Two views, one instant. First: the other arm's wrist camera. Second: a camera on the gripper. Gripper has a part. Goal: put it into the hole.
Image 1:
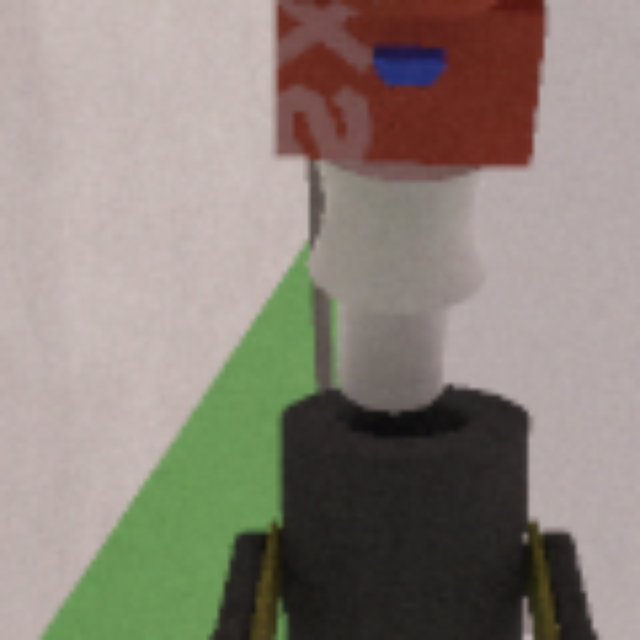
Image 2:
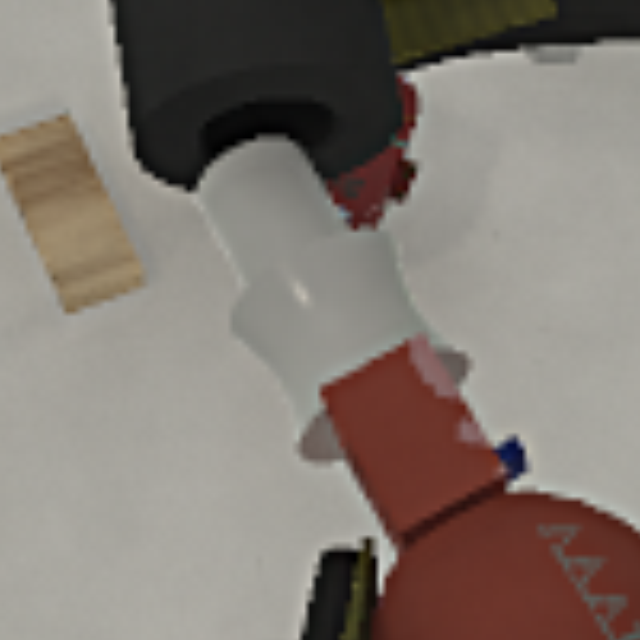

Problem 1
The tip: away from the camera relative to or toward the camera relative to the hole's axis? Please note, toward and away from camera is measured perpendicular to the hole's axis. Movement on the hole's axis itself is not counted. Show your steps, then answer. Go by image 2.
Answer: Image 2: tip at [247, 173], hole at [270, 134]
Image 1: tip at [391, 381], hole at [404, 417]
Let g be the gap along the axis, d the offset away from image 2's camera, and s the offset to the right in image 2
s ≈ -2.7 mm
In image 2 it looks 3.2 mm out along the axis: 0.89 g + 0.46 d = 3.2
In image 1 it looks -1.3 mm across the axis (right is positive): -1.0 d - 0.08 s = -1.3
Solving: g = 2.8 mm, d = 1.5 mm
Answer: Away
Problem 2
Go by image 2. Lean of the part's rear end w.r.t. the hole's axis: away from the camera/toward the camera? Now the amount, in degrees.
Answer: 4° toward
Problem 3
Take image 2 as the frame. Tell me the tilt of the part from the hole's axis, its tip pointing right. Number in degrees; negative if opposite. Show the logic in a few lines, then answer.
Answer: Tip at [247, 173]
30 mm back along its center line: [405, 442]
If it were straight, that would be at [301, 486]
The difference has a component of 110.3 px right
At about 11.72 px/mm, that's 110.3 / 11.72 = 9.4 mm
Its rear end leans asin(9.4 / 30) = 18° that way, so its tip points left
Answer: -18
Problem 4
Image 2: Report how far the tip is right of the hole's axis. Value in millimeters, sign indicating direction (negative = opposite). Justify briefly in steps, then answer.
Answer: Tip at [247, 173], hole at [270, 134]
Gap along the axis ≈ 2.8 mm
Pushed straight in, it lands at [242, 146]
Its miss has a component of 29.5 px left
Scale that way ≈ 11.1 px/mm
Offset = 29.5 / 11.1 = 2.7 mm
Answer: -2.7
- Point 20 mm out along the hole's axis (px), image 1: [404, 214]
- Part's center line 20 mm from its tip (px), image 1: [400, 202]
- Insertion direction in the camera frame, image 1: [0.00, 0.96, 0.29]
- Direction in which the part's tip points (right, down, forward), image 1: [-0.05, 0.81, 0.58]
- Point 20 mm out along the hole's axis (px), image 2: [306, 338]
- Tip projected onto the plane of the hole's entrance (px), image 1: [391, 408]
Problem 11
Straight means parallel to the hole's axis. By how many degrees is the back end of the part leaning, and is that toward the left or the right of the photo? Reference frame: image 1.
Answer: 3°, toward the right.
